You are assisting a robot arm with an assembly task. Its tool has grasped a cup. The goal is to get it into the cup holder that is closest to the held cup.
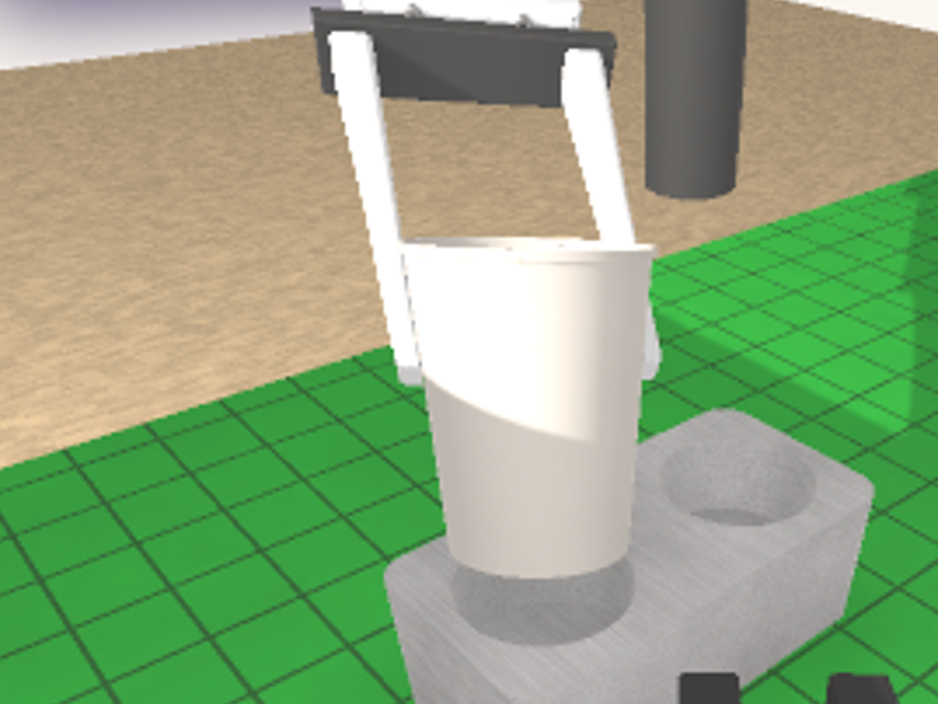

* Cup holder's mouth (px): [544, 583]
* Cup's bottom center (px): [540, 544]
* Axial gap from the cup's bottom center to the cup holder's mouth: 12 mm

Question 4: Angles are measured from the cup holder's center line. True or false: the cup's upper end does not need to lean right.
true
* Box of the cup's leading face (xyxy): [450, 515, 628, 578]
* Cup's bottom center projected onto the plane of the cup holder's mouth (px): [542, 575]
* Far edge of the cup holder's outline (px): [539, 528]
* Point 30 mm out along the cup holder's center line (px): [537, 501]

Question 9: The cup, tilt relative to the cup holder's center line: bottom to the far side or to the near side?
Near side

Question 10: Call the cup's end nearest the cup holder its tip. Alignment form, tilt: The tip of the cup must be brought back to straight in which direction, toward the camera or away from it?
The tip must be brought back 17° away from the camera.

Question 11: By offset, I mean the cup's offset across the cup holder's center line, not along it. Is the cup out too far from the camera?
Yes
